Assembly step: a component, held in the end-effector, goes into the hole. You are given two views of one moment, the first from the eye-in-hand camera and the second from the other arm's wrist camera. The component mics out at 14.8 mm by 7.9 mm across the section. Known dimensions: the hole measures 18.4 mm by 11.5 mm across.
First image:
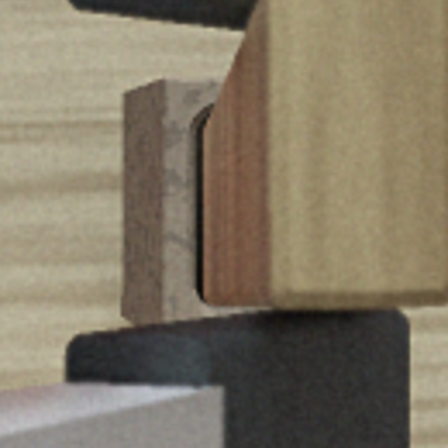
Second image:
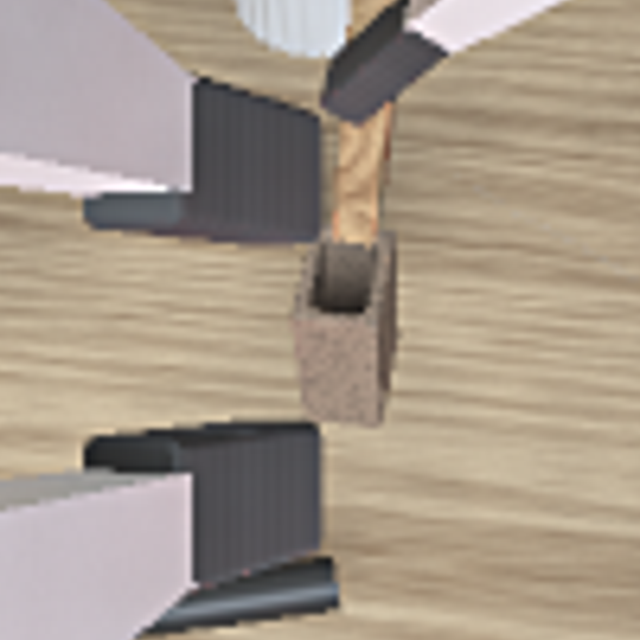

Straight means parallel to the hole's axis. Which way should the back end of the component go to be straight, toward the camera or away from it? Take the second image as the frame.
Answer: Away from the camera, by 4.5°.
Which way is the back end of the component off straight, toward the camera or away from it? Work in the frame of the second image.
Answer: Toward the camera, by 4.5°.
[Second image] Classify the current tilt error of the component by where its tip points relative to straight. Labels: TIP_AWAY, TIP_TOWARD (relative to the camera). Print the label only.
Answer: TIP_AWAY
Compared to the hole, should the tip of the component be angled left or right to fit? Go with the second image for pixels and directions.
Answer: Right.
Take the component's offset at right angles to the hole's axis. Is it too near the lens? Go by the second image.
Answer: Yes
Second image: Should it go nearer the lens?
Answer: No
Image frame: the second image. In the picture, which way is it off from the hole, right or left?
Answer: right
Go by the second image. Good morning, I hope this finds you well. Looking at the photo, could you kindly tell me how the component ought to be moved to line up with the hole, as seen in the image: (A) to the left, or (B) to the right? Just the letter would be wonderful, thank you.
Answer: A
